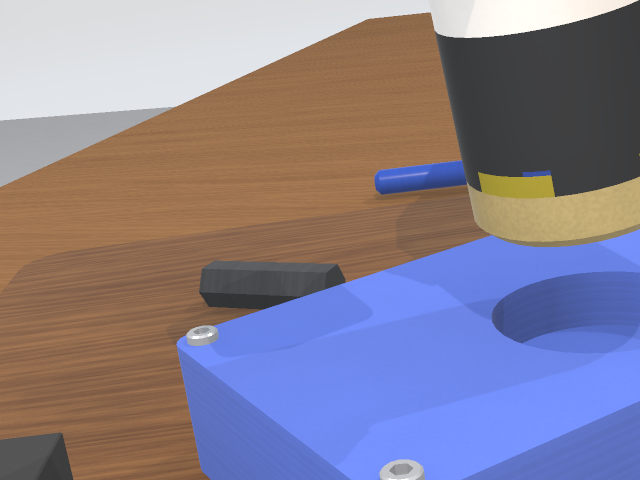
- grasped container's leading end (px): (579, 206)
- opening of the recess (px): (598, 308)
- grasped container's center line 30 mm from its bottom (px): (553, 49)
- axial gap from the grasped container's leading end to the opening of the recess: 22.1 mm
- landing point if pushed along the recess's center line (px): (587, 317)
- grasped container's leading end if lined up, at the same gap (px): (590, 199)

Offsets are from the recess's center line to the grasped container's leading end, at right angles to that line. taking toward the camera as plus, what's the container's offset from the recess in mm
+4.1 mm

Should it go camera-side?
No.

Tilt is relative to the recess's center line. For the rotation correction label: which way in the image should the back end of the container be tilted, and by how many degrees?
Right, 5°

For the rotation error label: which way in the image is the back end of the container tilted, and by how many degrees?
Left, 5°

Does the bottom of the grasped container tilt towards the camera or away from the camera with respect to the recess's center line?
away

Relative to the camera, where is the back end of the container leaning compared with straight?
Toward the camera
